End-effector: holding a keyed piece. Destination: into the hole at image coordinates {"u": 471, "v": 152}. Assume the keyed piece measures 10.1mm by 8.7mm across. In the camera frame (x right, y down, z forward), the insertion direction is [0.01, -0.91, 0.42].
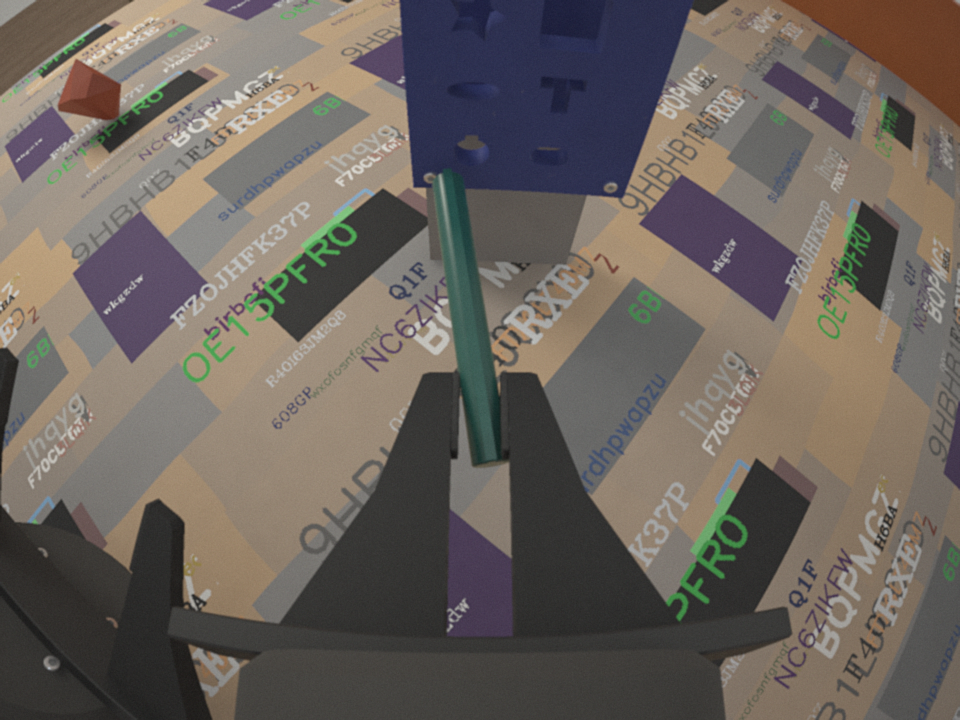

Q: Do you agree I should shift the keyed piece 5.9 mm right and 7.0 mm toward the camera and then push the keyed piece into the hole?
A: No. Tilt the keyed piece's back end 9° left and 6° toward the camera, pivoting on its tip. Roll it 2° clockwise, as seen from its back end. Then make that move, and guide it straight in.
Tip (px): (447, 180)
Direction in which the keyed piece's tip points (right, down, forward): [-0.15, -0.94, 0.31]
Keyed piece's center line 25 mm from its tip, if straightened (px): (443, 252)
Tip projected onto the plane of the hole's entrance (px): (448, 170)
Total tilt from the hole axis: 11°
